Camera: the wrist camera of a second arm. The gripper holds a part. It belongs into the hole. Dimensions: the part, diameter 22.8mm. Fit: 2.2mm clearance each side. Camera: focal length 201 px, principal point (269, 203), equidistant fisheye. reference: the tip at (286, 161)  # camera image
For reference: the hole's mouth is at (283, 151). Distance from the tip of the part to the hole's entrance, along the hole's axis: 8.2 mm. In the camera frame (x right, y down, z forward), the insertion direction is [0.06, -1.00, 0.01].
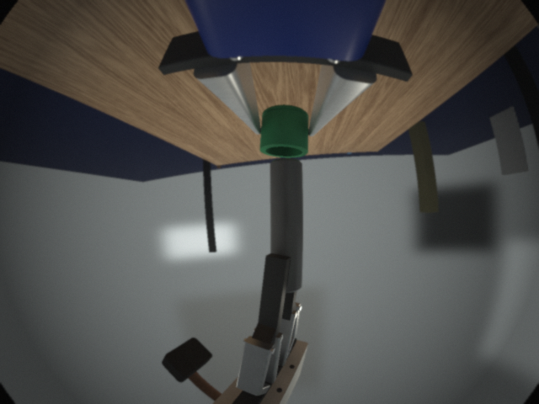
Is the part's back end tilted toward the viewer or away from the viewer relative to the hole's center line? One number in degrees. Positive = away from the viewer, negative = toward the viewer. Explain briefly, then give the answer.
If it were straight, the part would be seen about 77° from end-on
It's seen about 76° from end-on
Its back end leans 77 - 76 = 1° toward the viewer, so its tip points away from the viewer
Final answer: -1
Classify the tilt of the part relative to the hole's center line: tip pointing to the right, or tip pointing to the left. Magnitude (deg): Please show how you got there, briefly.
Tip at (286, 161)
50 mm back along its center line: (286, 233)
If it were straight, that would be at (282, 232)
The difference has a component of 4.3 px to the right
At about 1.44 px/mm, that's 4.3 / 1.44 = 3.0 mm
Its back end leans asin(3.0 / 50) = 3° that way, so its tip points to the left
Final answer: Left, 3°
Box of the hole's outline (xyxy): [265, 146, 302, 156]
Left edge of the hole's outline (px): (265, 151)
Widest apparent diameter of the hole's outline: 37 px
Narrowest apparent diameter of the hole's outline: 10 px
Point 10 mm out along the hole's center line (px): (283, 165)
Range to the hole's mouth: 14.9 cm
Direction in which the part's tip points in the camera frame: [0.00, -1.00, 0.04]
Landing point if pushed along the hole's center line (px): (286, 150)
